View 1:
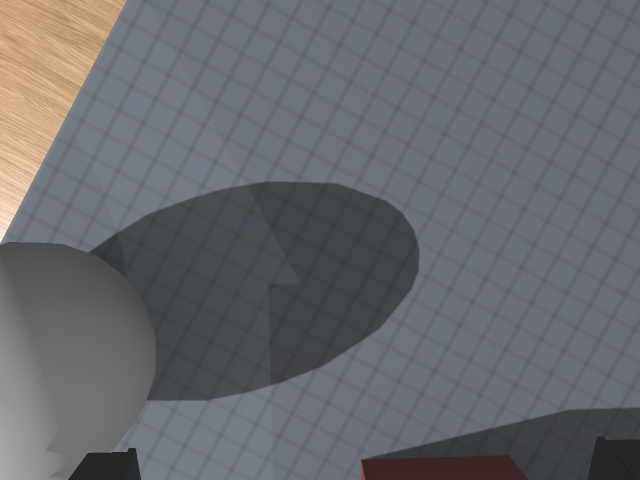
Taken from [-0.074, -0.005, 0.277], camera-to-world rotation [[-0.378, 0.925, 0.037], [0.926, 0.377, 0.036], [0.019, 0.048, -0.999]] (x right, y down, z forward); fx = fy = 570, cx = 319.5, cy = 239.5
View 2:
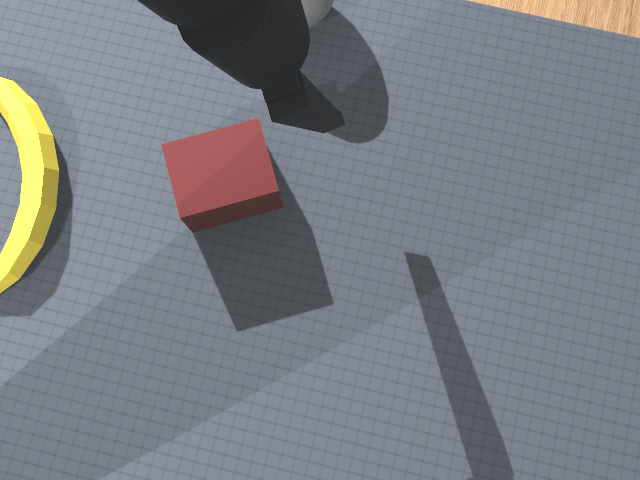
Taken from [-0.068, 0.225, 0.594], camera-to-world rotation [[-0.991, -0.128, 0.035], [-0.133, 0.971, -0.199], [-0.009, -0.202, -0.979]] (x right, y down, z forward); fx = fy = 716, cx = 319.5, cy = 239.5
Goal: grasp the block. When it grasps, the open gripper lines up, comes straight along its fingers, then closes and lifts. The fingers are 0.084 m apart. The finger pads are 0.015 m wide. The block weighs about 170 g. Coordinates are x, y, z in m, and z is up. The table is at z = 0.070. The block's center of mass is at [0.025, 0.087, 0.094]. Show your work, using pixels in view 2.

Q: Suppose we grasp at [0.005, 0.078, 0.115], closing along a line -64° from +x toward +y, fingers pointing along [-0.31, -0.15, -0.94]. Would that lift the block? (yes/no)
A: Open fingertips: [232, 107] and [269, 216]
Their height above the table: 0.045 m
Way in: clear.
The fingers overlap it by 0.005 m from their tips.
Width at the pads: 0.055 m
Once gripped, the pads press on it about 5° from head-on.
Weight: about 170 g
Center of mass: [224, 177]
The pads can hold that.
Answer: yes
